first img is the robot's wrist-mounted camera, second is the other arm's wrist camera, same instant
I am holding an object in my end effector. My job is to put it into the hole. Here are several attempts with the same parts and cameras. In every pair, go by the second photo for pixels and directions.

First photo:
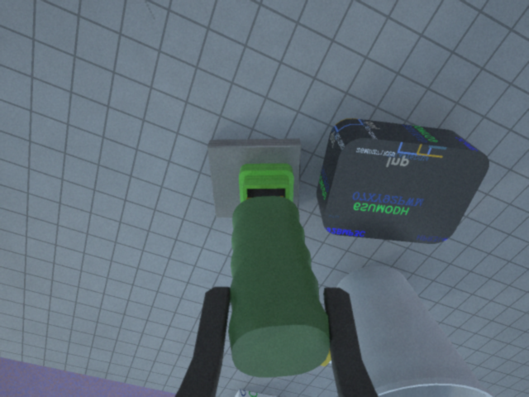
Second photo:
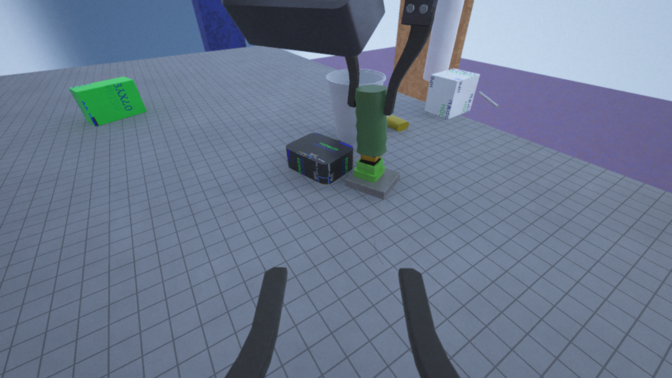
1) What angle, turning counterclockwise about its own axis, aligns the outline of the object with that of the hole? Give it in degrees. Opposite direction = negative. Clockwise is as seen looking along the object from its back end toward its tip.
0
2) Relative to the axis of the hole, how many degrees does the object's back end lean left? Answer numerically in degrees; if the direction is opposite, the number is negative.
4
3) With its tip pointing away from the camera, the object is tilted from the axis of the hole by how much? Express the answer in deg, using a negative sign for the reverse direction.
-2
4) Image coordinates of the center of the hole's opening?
(370, 160)
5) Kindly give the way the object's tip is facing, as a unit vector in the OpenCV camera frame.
[0.07, 0.83, 0.56]
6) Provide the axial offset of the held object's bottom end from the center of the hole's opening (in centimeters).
0.2

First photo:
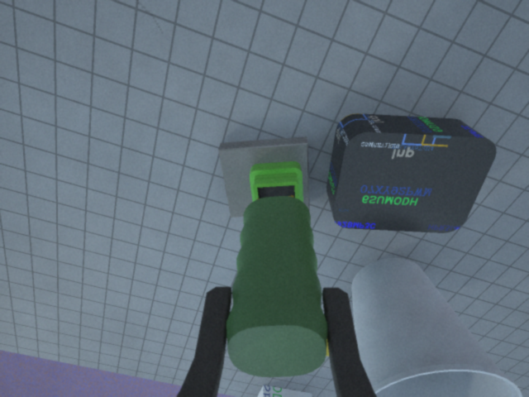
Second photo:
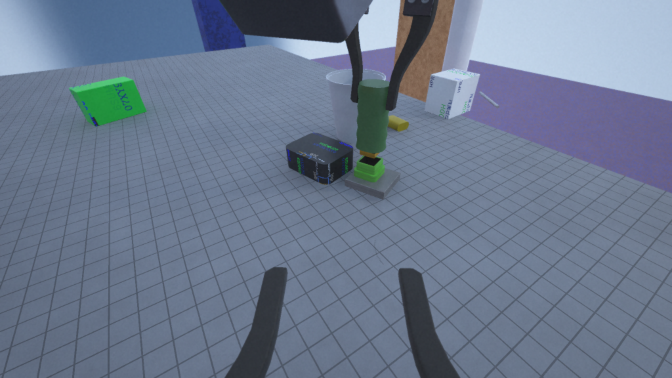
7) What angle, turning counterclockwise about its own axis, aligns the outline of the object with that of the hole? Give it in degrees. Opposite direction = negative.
-2
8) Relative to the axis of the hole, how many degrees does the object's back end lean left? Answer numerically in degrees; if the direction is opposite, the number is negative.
0
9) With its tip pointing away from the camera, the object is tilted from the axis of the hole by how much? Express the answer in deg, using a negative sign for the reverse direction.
0
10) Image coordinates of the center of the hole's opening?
(370, 160)
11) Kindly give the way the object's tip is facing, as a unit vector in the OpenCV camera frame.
[0.01, 0.80, 0.59]
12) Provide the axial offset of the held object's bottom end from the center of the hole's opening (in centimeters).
0.7
